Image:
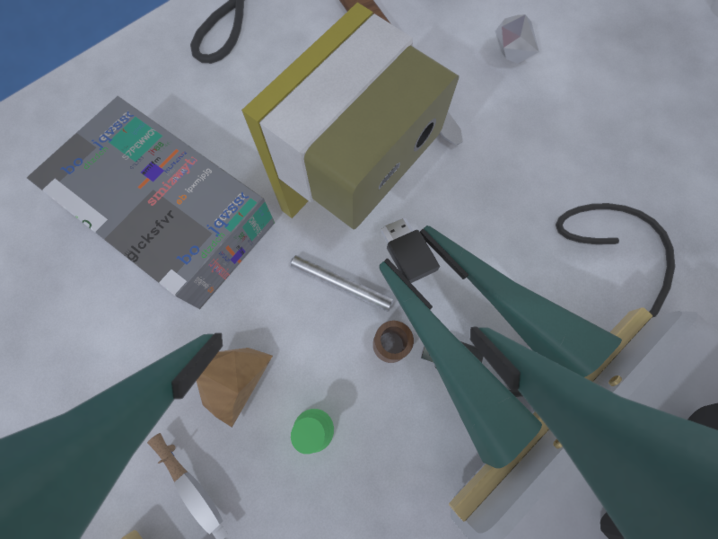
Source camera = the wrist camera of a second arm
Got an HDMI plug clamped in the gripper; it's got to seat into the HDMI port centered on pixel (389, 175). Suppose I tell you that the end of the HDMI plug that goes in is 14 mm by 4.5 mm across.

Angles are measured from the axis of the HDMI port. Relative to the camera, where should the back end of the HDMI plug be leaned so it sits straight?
Away from the camera
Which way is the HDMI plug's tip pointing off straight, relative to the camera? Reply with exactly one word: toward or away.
away
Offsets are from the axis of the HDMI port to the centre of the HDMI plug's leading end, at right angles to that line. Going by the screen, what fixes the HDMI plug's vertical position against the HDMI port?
Bring it higher
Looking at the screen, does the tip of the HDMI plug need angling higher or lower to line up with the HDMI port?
Lower
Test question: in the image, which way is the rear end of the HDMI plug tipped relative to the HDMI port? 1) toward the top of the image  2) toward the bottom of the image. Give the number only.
2
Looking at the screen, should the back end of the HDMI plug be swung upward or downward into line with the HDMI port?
upward
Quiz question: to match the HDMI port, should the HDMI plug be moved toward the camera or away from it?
Toward it
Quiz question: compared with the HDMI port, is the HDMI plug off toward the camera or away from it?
Away from it
